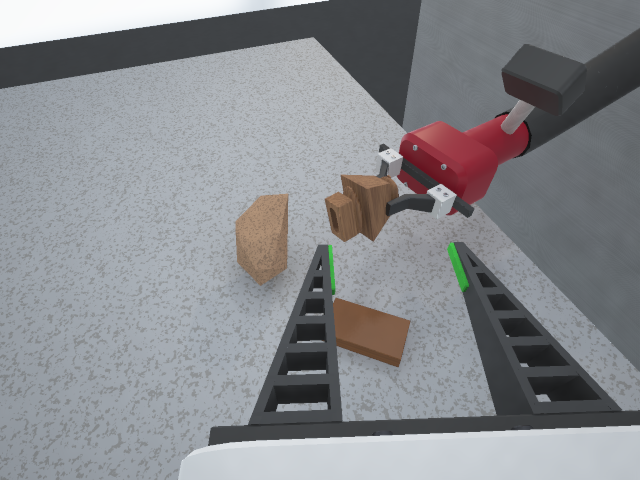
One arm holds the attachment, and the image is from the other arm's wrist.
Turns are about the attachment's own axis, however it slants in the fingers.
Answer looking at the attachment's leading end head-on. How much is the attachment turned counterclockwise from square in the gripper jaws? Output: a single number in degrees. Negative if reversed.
14
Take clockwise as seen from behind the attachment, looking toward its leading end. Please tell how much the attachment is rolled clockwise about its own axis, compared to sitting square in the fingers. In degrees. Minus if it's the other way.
14
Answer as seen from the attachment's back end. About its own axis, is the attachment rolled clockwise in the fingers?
yes
